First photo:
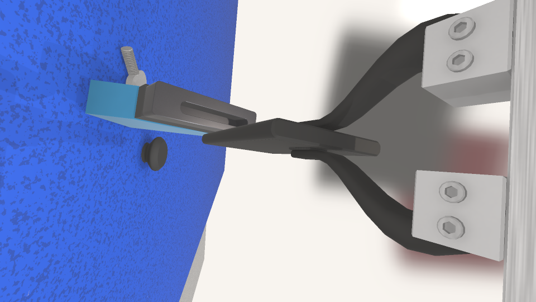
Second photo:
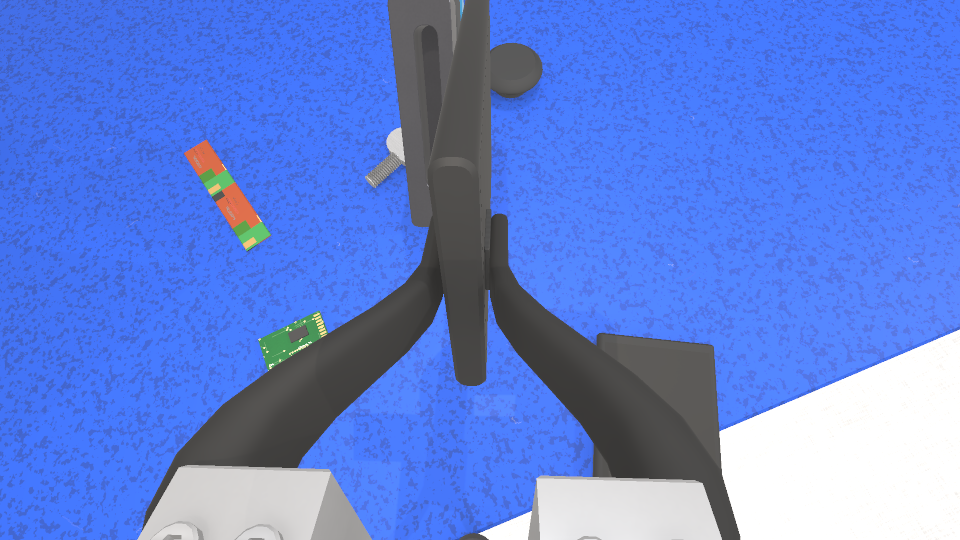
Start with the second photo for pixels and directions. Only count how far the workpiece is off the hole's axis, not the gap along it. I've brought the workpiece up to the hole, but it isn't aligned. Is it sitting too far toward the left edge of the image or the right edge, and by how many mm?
The right edge, 21 mm
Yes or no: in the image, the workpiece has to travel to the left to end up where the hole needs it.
Yes
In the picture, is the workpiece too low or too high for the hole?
It's too high in the picture.
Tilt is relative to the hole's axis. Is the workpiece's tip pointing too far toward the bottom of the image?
No
